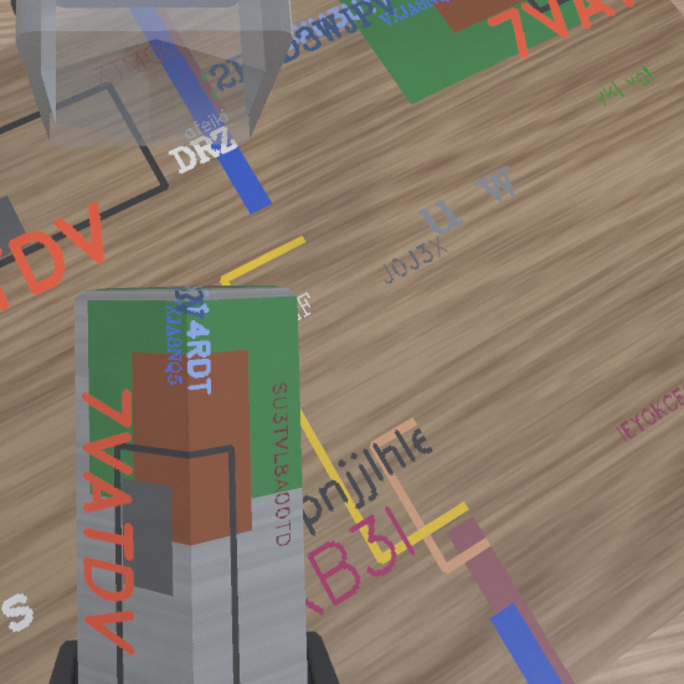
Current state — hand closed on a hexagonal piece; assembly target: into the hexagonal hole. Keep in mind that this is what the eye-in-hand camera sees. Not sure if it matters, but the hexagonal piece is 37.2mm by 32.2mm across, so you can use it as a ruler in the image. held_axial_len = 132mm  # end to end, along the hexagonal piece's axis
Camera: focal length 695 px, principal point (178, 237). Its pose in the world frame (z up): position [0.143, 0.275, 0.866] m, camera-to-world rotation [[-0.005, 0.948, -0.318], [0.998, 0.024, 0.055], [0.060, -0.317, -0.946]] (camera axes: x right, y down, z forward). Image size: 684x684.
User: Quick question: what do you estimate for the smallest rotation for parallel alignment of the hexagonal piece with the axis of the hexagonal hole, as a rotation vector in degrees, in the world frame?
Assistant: [1, -10, 0]

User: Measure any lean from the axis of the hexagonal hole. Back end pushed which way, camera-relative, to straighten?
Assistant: Toward the camera.

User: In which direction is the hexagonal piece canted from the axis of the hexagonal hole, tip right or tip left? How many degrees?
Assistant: right, 1.1°

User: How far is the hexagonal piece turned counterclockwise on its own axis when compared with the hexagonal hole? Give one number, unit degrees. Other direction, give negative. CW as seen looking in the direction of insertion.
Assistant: 3.6

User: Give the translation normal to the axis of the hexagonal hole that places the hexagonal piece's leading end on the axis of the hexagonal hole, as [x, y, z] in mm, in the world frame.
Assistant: [0.0, -4.0, -1.7]

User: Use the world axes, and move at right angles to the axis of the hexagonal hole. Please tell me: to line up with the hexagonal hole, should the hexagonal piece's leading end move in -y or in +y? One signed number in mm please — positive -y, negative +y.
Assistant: 4

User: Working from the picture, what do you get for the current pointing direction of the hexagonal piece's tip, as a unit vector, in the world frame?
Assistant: [-0.96, -0.04, 0.27]

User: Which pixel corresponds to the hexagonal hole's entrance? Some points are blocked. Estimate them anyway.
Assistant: (152, 98)

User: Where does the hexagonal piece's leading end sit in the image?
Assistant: (184, 288)

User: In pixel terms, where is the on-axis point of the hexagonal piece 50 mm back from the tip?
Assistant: (190, 613)

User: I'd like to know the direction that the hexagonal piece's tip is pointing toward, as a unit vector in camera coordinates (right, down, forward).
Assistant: [-0.02, -1.00, 0.05]

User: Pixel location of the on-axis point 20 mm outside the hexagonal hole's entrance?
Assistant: (156, 212)

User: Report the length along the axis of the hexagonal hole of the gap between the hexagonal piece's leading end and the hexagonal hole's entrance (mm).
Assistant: 33 mm

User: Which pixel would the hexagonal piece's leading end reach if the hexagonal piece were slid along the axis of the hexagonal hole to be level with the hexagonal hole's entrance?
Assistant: (177, 94)

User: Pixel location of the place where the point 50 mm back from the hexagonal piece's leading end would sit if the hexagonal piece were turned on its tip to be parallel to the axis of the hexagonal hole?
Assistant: (199, 637)
